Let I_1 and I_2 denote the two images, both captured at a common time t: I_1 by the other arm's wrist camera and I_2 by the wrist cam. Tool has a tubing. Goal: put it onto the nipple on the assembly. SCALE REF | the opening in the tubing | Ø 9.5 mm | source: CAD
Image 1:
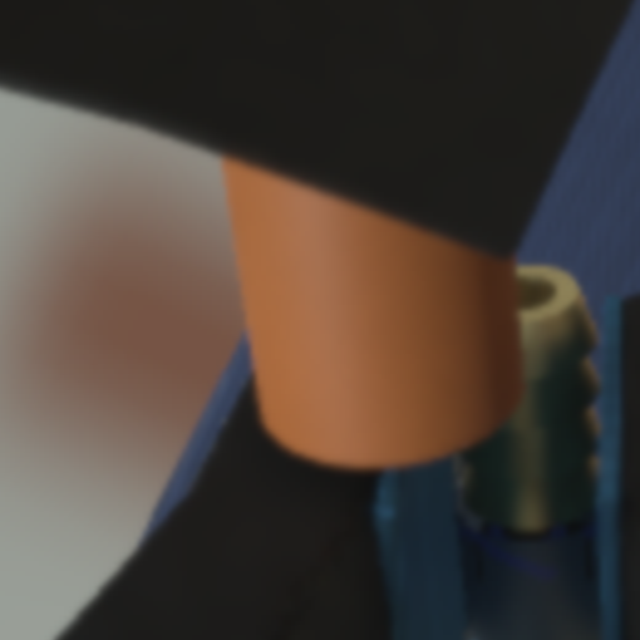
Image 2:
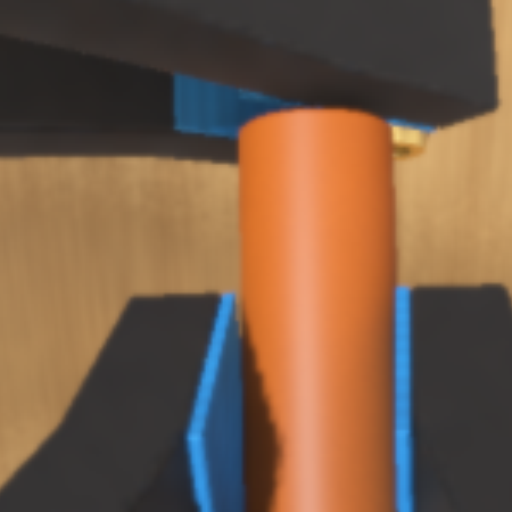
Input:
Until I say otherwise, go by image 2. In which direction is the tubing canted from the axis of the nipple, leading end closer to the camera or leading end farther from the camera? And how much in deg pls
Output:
0°
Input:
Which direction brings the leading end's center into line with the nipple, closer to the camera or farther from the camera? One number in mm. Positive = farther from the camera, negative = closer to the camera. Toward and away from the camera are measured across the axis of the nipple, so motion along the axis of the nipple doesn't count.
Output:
13.1
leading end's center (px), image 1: (393, 396)
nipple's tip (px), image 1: (518, 292)
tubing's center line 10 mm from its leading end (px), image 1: (373, 227)
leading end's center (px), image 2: (316, 130)
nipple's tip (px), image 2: (389, 151)
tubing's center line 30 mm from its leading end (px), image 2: (322, 458)
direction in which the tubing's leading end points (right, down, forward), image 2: [-0.02, -1.00, 0.03]
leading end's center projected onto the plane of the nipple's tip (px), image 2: (315, 114)
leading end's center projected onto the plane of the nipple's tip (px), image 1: (396, 420)
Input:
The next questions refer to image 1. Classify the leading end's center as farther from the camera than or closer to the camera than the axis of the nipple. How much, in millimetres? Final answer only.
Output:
closer, 12.9 mm
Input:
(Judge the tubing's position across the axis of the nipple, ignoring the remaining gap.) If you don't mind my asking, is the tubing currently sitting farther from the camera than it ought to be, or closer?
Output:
closer
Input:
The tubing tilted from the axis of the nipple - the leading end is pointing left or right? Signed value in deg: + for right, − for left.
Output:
0
